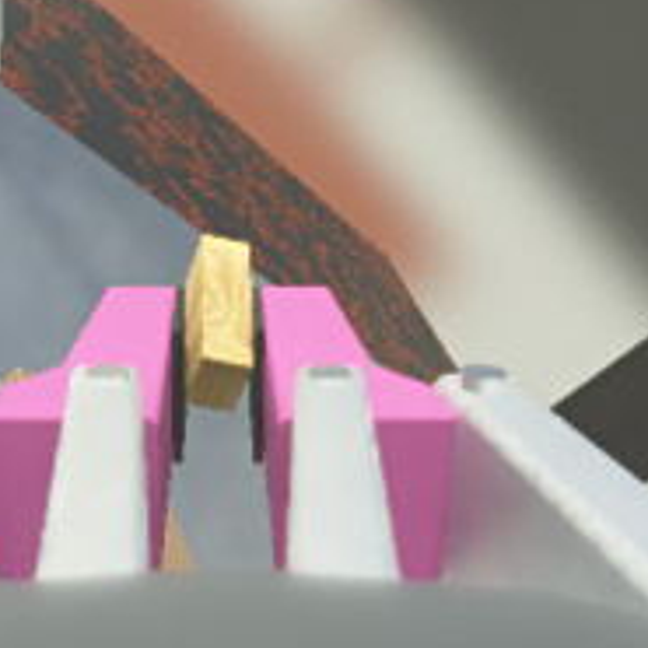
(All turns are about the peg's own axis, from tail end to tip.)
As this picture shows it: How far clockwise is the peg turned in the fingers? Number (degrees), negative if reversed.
16
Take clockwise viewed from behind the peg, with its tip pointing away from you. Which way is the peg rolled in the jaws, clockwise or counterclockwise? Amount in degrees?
clockwise, 16°
